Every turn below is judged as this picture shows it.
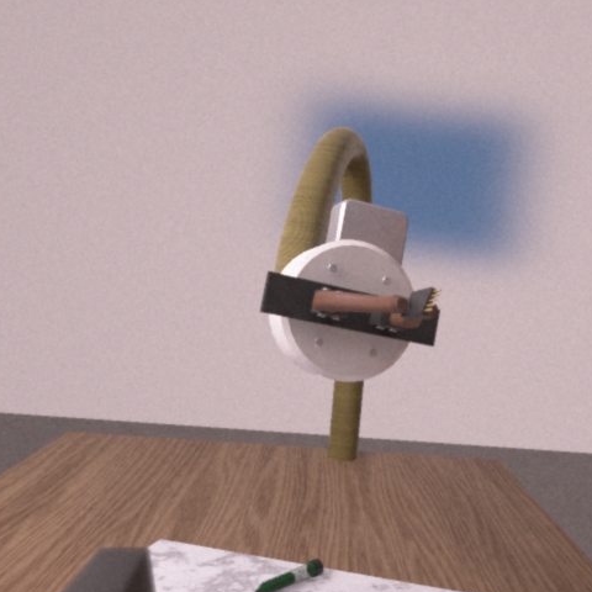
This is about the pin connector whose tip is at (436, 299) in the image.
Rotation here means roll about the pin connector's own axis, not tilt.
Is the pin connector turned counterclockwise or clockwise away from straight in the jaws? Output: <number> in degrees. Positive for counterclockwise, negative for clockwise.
-19
